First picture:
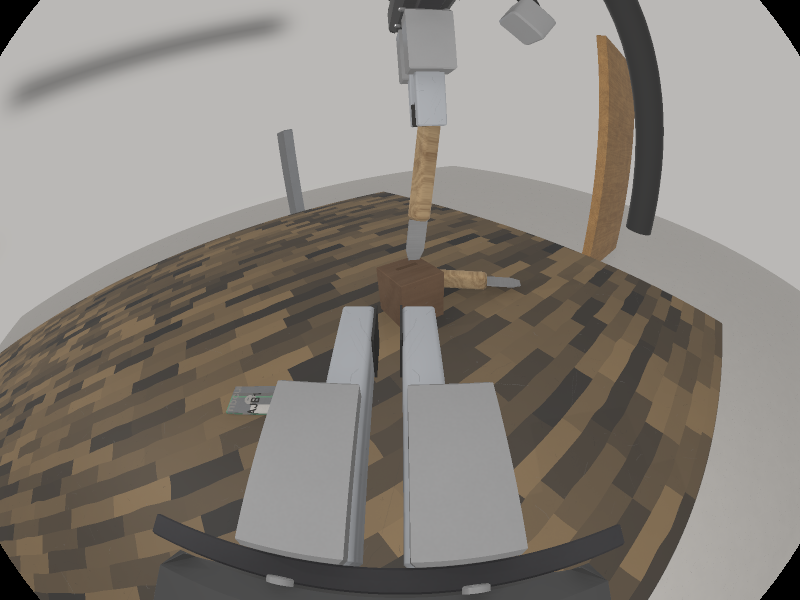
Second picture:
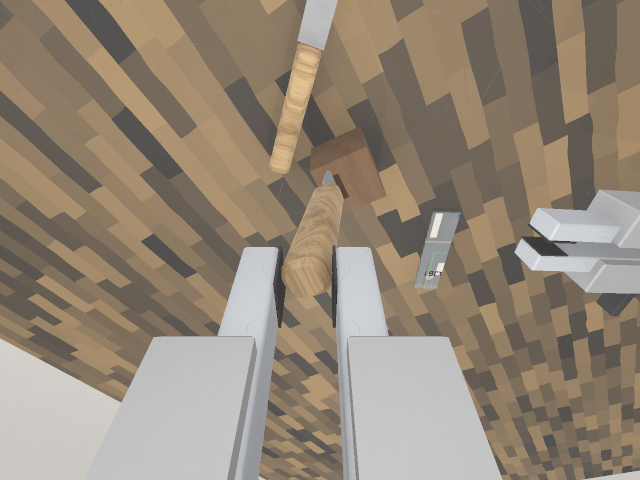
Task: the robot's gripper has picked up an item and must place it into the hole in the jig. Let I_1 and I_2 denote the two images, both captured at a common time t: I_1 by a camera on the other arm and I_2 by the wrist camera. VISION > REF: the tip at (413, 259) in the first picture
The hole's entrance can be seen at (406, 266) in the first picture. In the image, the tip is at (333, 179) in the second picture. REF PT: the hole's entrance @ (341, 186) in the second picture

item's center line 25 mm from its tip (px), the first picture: (417, 228)
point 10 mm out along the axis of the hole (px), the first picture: (405, 254)
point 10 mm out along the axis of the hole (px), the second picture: (341, 194)
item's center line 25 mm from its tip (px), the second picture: (329, 192)
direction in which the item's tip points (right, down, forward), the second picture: [0.12, -0.45, 0.89]
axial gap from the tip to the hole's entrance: 2.6 mm
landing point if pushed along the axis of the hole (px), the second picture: (333, 177)
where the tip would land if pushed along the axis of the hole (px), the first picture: (413, 262)

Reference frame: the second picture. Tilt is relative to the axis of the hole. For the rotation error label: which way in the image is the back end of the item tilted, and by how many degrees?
Left, 5°

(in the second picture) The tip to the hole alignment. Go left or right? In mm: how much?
4.3 mm right

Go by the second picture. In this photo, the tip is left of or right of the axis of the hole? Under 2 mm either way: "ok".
left

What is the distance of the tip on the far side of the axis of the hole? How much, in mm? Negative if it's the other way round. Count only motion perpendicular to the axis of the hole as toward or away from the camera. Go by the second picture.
-6.9

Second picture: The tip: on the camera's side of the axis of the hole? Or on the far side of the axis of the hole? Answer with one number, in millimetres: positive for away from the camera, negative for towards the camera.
-6.9

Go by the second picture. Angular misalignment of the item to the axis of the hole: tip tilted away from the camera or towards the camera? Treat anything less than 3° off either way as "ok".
away

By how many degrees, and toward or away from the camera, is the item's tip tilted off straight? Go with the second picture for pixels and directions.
11 degrees, away from the camera.

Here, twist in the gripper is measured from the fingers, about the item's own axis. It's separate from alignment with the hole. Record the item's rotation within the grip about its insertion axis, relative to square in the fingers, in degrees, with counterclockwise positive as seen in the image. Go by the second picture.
+23°

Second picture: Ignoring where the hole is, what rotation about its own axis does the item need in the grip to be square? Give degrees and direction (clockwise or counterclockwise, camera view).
23° clockwise
